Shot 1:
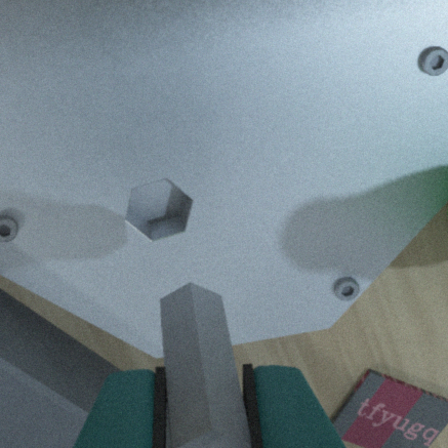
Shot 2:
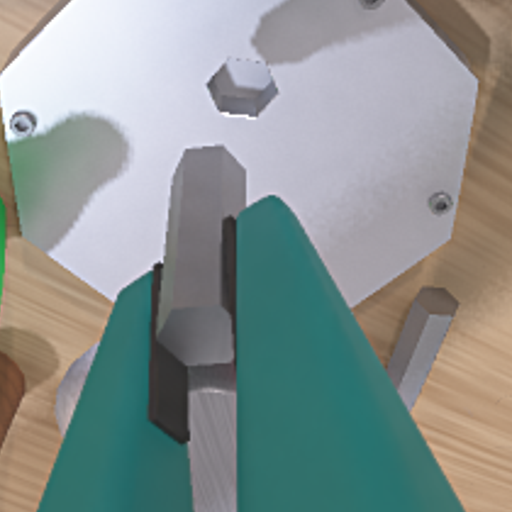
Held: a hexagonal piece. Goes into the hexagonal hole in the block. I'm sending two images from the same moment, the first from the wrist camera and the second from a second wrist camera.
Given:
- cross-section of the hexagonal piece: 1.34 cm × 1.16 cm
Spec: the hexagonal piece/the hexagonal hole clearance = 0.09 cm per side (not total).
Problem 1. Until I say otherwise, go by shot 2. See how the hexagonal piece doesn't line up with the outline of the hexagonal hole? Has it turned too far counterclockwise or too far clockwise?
counterclockwise

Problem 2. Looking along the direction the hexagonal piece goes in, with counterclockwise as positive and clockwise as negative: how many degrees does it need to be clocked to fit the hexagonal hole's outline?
-15°

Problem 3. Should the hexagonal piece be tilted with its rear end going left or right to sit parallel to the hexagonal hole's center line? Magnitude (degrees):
0 deg

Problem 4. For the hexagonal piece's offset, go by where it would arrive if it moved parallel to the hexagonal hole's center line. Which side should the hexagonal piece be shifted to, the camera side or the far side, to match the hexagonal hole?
The far side, 1.2 mm.

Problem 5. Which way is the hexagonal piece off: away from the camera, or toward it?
toward

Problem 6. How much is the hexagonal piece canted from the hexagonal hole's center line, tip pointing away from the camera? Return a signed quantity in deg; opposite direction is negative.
0

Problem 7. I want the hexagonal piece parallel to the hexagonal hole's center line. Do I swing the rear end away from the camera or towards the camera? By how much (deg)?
0 deg
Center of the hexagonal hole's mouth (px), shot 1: (159, 210)
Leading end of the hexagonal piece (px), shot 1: (191, 312)
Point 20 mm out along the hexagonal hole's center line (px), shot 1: (163, 254)
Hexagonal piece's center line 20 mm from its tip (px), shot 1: (200, 376)
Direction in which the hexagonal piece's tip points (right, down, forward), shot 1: [-0.11, -0.51, 0.86]
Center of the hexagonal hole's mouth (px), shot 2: (242, 88)
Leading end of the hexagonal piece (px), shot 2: (208, 173)
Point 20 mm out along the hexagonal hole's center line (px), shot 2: (243, 137)
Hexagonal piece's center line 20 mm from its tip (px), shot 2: (205, 243)
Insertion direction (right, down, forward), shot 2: [0.01, -0.53, 0.85]
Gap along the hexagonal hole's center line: 34.5 mm
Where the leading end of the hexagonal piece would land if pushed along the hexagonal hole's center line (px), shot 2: (212, 83)
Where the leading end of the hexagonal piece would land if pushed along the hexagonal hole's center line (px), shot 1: (179, 229)

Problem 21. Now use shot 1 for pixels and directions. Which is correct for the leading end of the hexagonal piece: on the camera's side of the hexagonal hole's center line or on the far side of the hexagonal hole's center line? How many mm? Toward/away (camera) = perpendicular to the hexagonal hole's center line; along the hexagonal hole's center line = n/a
5.2 mm to the far side

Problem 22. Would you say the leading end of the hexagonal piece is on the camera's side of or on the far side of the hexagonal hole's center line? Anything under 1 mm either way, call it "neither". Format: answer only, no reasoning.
Far side

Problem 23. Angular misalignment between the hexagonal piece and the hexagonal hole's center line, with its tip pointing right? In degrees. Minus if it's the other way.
0
